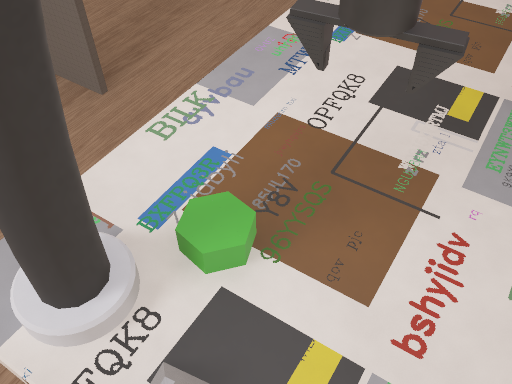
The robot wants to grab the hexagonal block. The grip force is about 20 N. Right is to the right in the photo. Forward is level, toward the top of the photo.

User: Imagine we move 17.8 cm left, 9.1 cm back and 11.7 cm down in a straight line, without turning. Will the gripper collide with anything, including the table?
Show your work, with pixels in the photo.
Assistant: Path of the gripper's tip: [365, 77] to [157, 251]
Height above the table: 9.3 cm to -2.3 cm
After 16.0 cm, a finger hits the hexagonal block at [251, 208].
Answer: Yes
